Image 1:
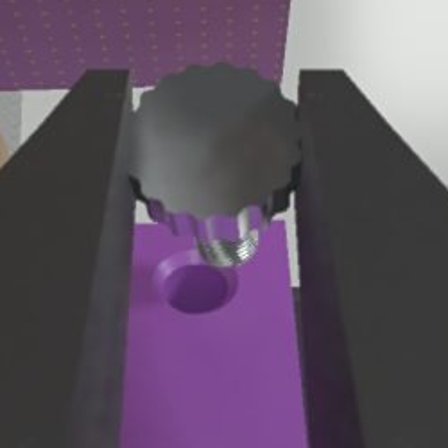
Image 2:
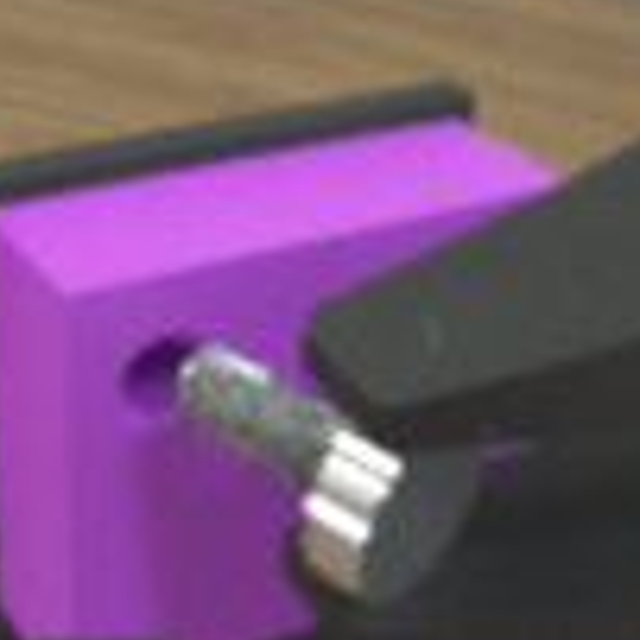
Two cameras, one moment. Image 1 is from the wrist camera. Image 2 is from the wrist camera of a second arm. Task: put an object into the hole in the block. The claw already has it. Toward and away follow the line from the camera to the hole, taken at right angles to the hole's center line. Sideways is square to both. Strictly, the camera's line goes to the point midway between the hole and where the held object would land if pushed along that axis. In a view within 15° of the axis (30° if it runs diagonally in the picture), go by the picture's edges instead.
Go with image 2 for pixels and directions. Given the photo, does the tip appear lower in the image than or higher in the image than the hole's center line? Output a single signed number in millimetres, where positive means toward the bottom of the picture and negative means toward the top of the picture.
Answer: -2.5
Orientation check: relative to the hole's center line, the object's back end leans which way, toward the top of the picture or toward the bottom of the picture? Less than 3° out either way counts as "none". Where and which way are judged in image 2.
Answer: up
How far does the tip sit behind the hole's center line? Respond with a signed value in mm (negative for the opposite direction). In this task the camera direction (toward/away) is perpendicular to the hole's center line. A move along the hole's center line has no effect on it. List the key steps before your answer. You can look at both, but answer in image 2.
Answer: Image 2: tip at (202, 381), hole at (166, 383)
Image 1: tip at (226, 240), hole at (195, 281)
Let g be the gap along the axis, d the offset away from image 2's camera, and s the offset downward in image 2
s ≈ -2.5 mm
In image 2 it looks 2.3 mm out along the axis: 0.66 g + 0.75 d + 0.01 s = 2.3
In image 1 it looks 4.9 mm out along the axis: 0.67 g - 0.46 d + 0.59 s = 4.9
Solving: g = 7.3 mm, d = -3.3 mm
=> -3.3
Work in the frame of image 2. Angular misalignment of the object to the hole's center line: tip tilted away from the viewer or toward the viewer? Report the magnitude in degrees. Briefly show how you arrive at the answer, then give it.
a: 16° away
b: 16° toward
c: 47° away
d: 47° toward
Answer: If it were straight, the object would be seen about 42° from end-on
It's seen about 58° from end-on
Its back end leans 58 - 42 = 16° away from the viewer, so its tip points toward the viewer
=> b
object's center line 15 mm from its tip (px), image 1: (219, 185)
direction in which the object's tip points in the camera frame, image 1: [0.07, 0.48, 0.88]
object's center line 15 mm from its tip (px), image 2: (326, 451)
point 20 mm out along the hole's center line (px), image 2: (270, 487)
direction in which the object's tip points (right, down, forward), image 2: [-0.67, -0.39, 0.64]
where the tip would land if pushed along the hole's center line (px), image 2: (166, 347)
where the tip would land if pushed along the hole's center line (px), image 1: (227, 280)
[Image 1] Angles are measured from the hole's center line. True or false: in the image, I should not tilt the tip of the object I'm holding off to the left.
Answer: False
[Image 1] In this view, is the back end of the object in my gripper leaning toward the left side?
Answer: Yes
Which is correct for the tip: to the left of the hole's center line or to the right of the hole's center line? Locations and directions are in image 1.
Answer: right
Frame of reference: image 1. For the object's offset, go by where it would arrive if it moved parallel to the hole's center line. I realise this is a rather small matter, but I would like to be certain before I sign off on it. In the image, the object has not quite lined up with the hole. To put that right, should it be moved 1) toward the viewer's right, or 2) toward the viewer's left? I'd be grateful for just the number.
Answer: 2
